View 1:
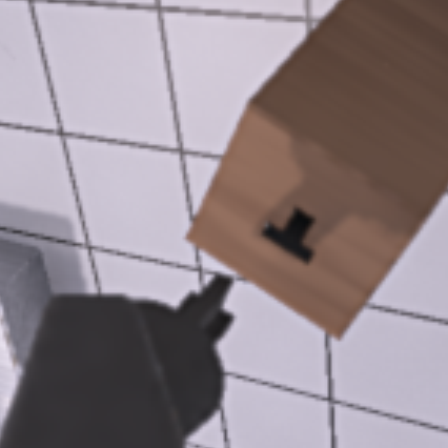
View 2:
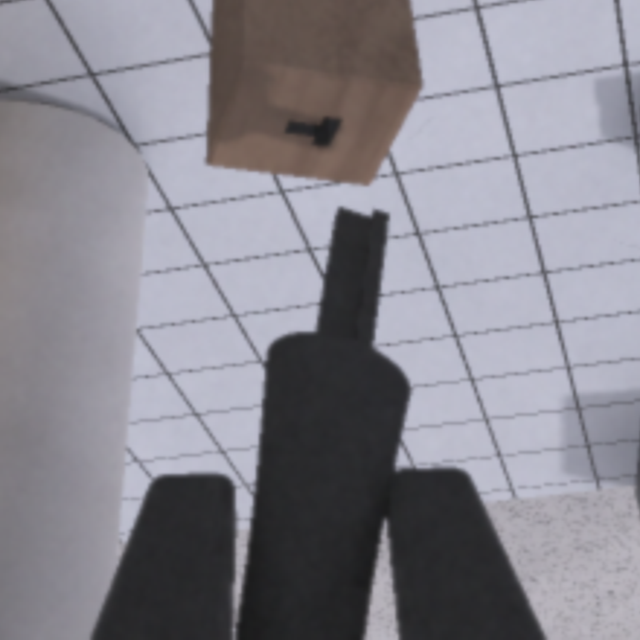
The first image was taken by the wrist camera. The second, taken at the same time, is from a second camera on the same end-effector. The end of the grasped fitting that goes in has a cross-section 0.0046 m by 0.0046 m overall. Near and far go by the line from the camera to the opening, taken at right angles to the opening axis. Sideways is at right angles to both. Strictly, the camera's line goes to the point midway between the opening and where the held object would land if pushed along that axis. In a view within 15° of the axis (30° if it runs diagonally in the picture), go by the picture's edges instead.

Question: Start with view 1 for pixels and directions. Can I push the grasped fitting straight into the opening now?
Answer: Not yet. Tilt the grasped fitting's tail end 14 degrees away from the camera, pivoting on its tip. Twist it 4 degrees clockwise, as seen from its tail end. Move the grasped fitting 1.9 mm right and 5.3 mm toward the camera. Then slide it straight in.
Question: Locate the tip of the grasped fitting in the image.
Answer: (217,295)
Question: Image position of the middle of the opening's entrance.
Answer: (294,231)
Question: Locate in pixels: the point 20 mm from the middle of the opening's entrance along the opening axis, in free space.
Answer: (181,379)
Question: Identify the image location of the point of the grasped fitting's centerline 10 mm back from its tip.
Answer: (169,349)
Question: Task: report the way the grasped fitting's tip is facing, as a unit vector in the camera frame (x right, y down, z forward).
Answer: [0.46, -0.54, 0.71]
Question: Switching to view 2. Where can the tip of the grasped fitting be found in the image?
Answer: (360,218)
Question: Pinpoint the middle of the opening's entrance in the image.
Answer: (311,130)
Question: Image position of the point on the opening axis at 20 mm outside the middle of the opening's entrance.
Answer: (322,371)
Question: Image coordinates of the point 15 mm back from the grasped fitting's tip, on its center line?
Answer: (333,401)
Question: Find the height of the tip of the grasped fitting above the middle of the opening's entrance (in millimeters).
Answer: 6.4
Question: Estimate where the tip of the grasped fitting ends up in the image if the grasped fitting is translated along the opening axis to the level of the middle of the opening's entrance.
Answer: (354,150)
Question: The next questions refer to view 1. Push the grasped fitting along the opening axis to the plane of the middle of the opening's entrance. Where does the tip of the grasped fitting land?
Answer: (250,253)
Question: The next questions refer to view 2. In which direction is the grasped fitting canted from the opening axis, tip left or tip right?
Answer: right
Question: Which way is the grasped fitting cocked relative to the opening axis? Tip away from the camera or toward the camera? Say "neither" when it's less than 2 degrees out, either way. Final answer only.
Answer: away
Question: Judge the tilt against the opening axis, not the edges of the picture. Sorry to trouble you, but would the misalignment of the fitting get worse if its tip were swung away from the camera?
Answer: Yes
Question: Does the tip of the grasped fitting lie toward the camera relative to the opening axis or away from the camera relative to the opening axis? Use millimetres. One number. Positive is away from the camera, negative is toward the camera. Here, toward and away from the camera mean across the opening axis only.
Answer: 3.8
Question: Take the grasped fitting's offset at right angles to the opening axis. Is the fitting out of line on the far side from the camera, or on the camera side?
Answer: On the far side from the camera, 3.8 mm.
